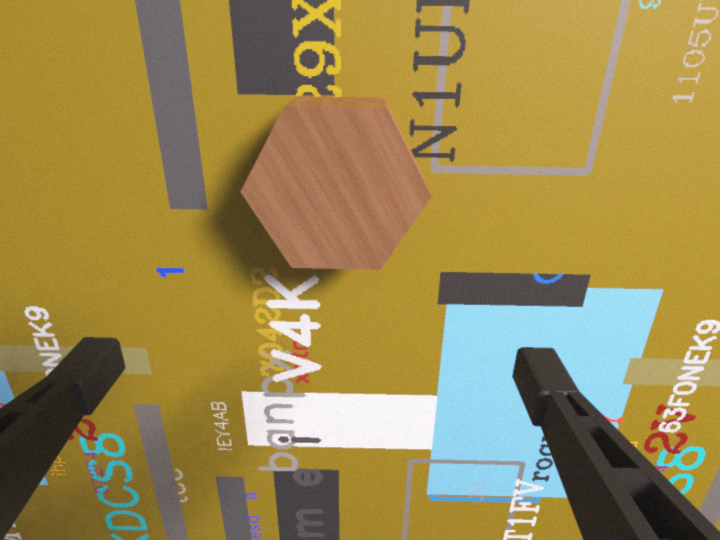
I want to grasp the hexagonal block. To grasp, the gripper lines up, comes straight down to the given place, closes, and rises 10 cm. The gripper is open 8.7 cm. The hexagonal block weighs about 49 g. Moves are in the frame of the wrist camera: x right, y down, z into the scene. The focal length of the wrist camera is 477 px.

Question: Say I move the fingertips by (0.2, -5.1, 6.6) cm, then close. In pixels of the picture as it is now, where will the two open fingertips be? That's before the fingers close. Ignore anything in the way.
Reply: (219, 179) and (459, 184)

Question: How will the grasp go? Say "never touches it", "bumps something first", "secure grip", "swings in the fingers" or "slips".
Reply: secure grip
